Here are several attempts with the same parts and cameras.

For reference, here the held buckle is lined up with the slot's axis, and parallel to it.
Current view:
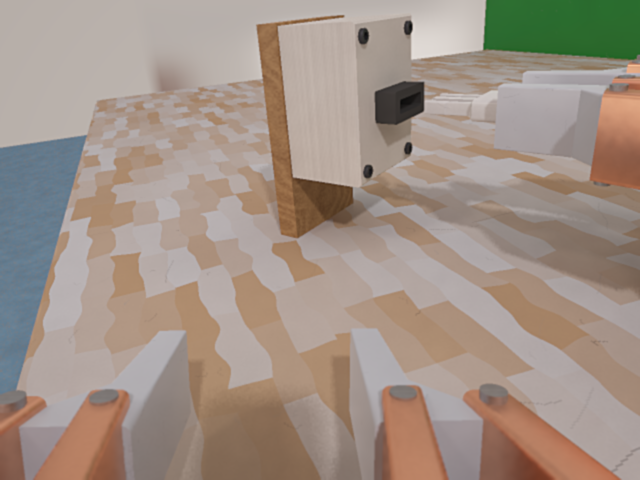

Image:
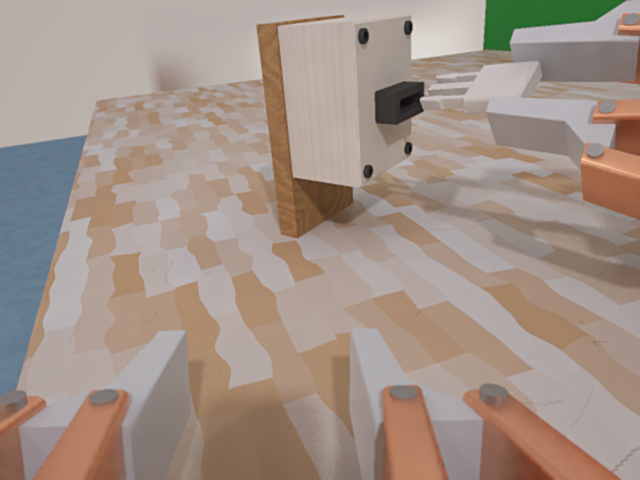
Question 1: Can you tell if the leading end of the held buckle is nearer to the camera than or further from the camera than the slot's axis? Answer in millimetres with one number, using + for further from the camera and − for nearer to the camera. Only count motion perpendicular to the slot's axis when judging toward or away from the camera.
3.2
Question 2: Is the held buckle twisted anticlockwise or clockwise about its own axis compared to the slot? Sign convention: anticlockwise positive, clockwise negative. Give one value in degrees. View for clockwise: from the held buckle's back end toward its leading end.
25.3
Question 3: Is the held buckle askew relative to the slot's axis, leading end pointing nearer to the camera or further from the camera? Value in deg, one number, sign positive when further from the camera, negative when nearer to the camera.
6.1
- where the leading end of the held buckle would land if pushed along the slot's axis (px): (415, 92)
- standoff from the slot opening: 6.9 mm

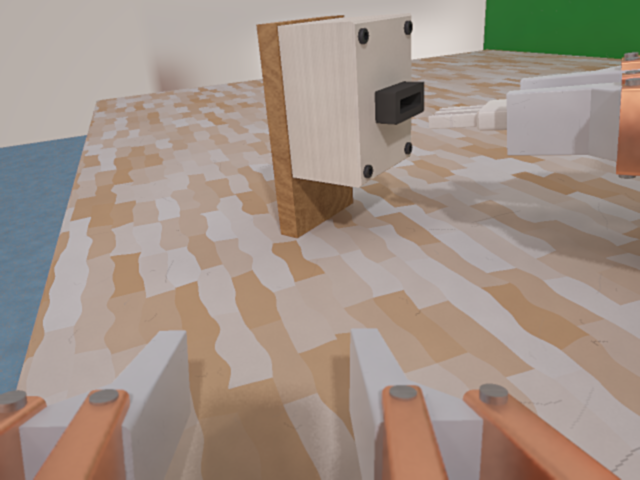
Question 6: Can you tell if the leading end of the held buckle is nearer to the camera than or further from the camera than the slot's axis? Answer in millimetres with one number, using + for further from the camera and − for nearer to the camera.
1.2
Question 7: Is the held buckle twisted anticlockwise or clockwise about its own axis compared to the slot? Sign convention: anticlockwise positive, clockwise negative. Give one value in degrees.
0.0
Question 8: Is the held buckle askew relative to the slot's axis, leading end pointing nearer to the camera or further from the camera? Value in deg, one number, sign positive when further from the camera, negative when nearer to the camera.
-5.7
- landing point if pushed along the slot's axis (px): (410, 116)
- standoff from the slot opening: 11.0 mm

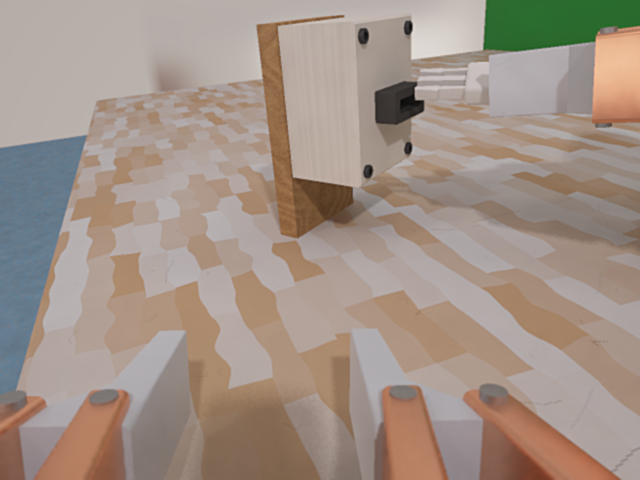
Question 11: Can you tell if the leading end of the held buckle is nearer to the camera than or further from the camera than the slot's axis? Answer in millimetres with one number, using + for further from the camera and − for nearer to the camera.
-1.4
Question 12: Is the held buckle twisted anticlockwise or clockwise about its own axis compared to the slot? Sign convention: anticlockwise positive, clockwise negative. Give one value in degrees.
18.0
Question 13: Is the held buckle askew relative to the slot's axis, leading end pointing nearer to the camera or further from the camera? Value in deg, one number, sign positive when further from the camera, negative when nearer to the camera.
-17.5
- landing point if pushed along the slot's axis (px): (410, 84)
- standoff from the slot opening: 3.2 mm

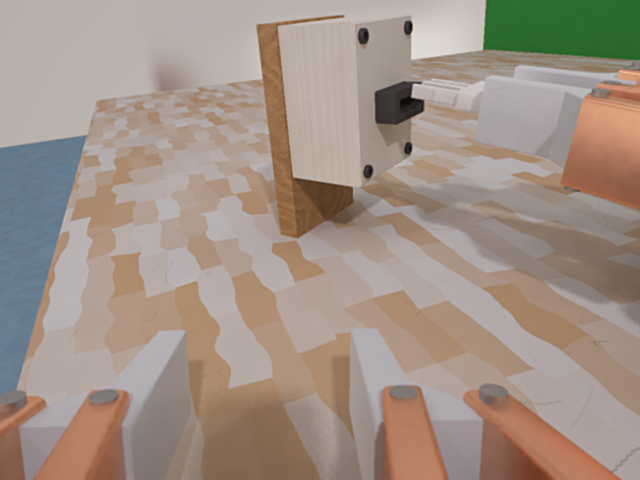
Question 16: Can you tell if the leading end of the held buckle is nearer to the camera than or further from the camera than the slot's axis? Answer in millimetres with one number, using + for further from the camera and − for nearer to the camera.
-5.2
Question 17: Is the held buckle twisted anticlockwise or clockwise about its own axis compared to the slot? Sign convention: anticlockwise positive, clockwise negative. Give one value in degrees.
-1.0
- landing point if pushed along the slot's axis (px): (406, 87)
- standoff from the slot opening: 7.0 mm

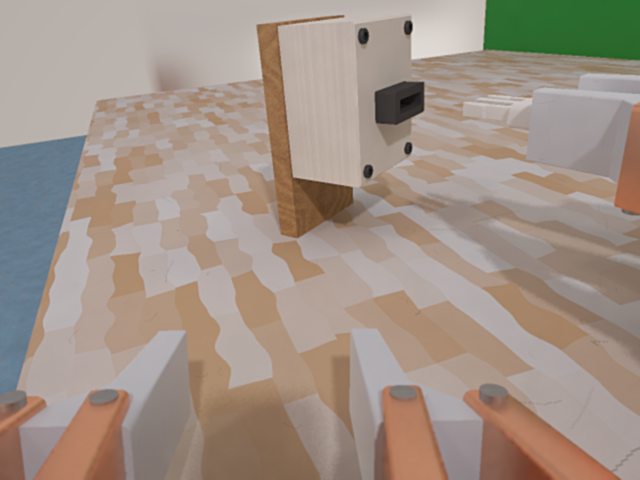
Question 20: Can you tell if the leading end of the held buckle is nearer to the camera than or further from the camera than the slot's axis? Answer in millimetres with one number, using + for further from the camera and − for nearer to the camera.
-6.4
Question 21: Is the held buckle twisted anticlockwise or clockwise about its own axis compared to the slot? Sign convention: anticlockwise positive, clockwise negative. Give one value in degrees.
0.0
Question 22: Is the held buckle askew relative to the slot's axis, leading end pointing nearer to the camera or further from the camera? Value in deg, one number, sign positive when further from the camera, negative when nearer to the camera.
14.3
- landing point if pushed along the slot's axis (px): (403, 102)
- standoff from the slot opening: 29.9 mm

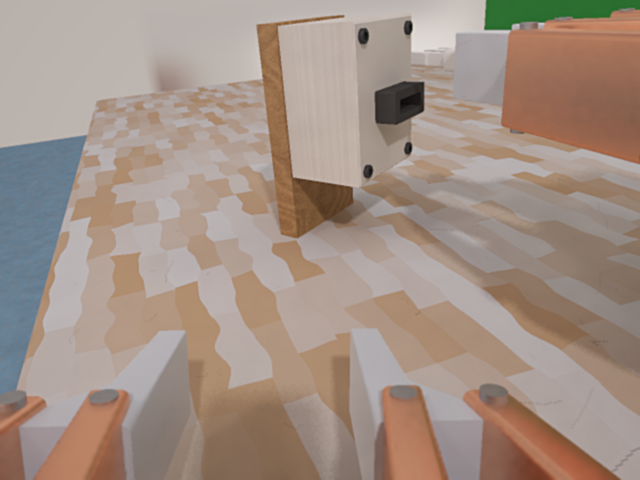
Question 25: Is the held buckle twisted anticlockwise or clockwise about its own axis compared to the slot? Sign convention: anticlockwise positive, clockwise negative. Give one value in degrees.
-0.2
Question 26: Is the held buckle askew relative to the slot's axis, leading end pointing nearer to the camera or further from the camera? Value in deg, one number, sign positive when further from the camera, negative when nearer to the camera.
20.0
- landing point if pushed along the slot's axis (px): (417, 55)
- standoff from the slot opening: 4.1 mm

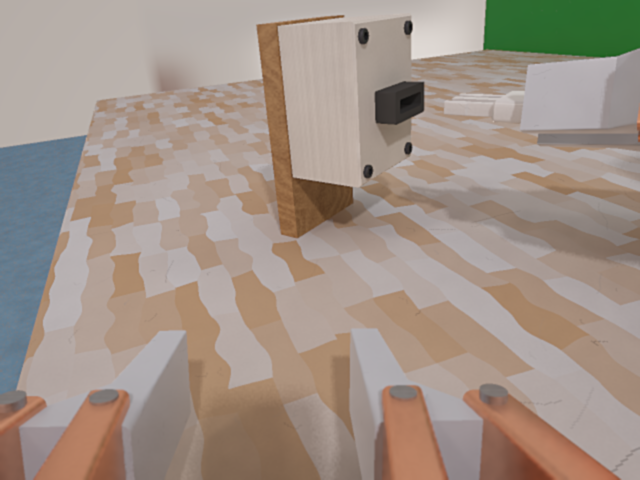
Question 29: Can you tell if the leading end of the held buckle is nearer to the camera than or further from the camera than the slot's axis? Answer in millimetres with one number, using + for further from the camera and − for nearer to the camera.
0.0
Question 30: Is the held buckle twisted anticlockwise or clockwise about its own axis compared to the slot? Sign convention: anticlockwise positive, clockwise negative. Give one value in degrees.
0.0
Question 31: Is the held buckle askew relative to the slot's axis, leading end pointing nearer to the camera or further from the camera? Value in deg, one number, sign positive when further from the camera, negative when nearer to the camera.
0.0
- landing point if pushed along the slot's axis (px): (410, 101)
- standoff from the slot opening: 18.2 mm
